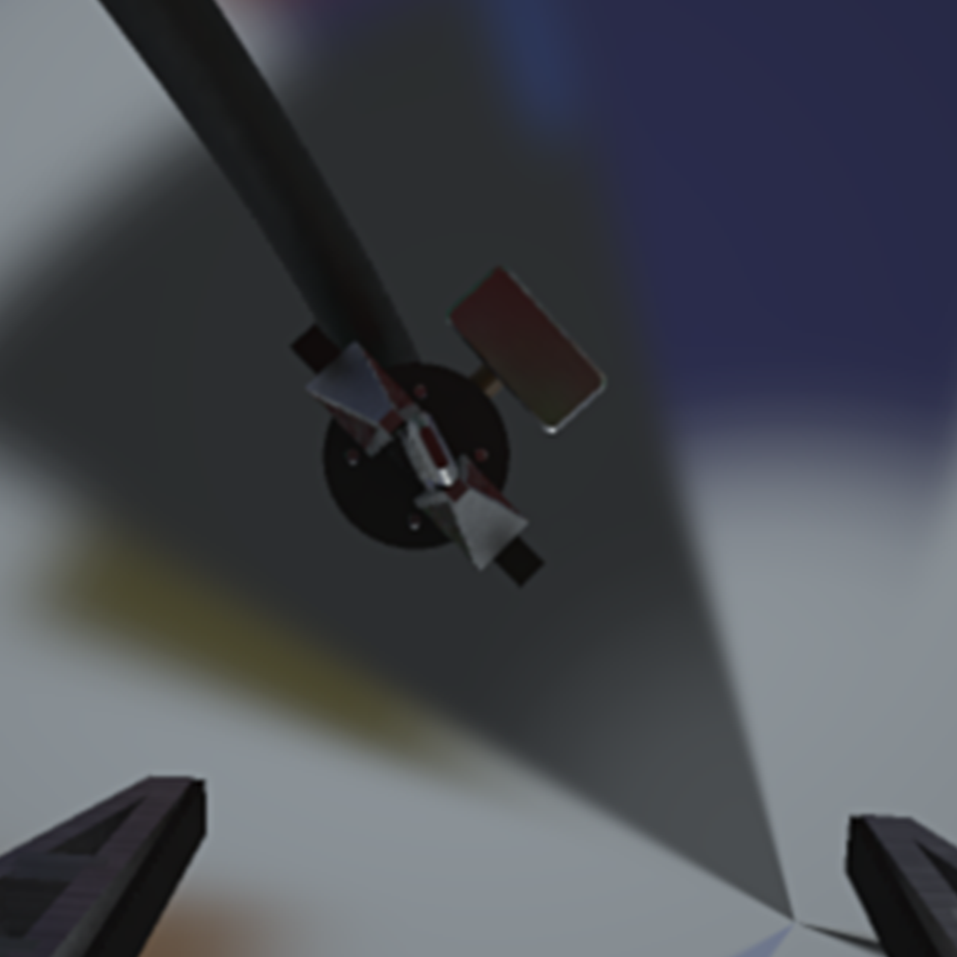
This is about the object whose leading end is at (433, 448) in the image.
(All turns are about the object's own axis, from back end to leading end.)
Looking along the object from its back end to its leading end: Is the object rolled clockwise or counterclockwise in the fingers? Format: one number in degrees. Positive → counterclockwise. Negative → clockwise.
17

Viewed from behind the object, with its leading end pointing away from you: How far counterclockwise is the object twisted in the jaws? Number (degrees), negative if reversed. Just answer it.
17

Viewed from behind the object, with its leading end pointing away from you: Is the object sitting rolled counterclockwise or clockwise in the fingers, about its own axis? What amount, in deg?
counterclockwise, 17 degrees
